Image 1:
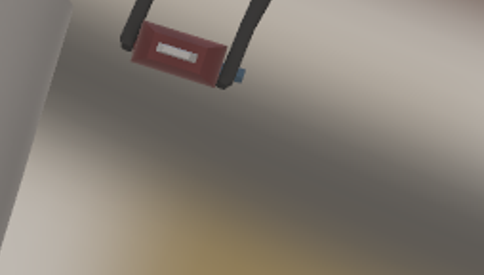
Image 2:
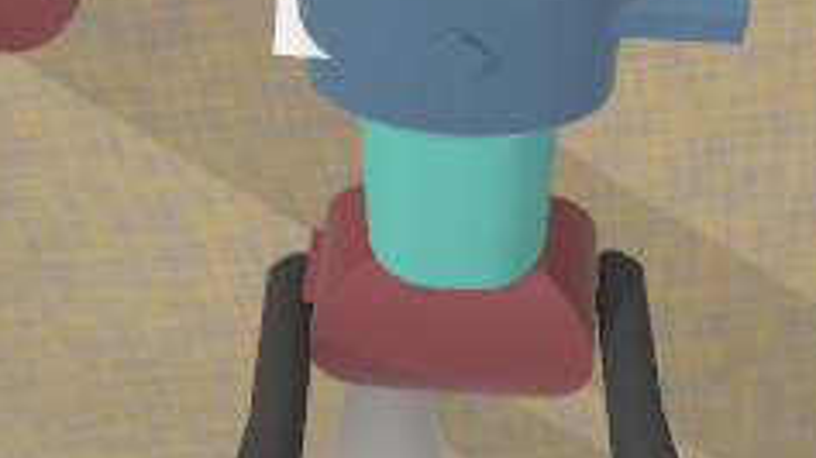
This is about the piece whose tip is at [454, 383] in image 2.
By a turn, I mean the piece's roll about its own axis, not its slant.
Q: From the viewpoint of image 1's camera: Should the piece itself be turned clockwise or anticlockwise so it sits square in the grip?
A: clockwise
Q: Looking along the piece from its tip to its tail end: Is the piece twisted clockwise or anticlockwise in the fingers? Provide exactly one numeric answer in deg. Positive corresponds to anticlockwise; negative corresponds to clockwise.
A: +4.6
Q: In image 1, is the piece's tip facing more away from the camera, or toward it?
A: toward
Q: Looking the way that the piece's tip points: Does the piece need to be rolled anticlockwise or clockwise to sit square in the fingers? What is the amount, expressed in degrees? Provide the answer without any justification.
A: anticlockwise, 4.6 degrees
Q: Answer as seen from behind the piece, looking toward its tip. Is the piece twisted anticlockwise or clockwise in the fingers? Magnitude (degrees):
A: clockwise, 4.6 degrees
